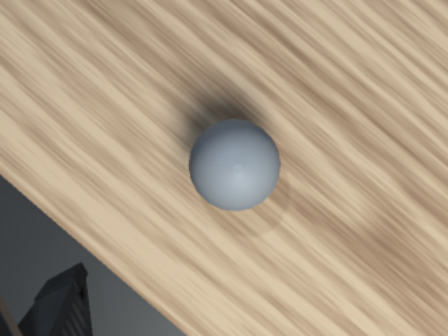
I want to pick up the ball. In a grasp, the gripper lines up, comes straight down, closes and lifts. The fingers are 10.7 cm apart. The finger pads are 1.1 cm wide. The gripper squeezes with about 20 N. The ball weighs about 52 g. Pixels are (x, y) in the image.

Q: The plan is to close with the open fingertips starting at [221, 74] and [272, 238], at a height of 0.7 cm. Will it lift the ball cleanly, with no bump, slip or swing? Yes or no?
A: Yes
